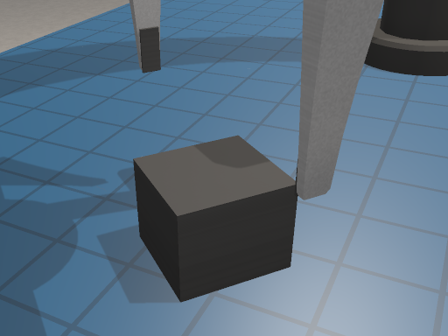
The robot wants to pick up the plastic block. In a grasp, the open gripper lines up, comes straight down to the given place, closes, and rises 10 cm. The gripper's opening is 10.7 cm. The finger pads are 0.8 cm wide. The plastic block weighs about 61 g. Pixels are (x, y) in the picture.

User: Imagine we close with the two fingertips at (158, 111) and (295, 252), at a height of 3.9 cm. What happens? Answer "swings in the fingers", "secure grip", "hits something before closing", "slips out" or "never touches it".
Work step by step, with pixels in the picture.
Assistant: Way in: clear.
Between the pads: nothing. They close 0.3 cm short of it.
Answer: never touches it
